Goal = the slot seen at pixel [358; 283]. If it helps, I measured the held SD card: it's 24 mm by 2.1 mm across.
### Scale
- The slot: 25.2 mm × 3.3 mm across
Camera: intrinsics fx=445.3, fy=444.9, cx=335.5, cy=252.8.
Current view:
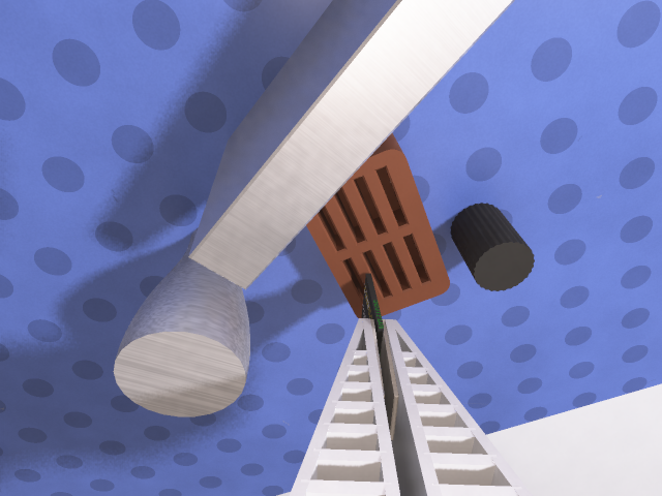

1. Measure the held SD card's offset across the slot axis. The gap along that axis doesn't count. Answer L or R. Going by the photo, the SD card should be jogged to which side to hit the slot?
L
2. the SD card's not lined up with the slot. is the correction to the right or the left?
to the left
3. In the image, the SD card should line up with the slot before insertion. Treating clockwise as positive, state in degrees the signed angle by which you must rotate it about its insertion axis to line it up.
-26°
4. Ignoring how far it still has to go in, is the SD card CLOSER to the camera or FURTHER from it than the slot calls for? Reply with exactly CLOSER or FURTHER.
FURTHER
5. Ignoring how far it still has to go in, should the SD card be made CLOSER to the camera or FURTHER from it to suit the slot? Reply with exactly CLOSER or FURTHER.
CLOSER
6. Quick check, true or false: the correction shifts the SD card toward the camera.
True
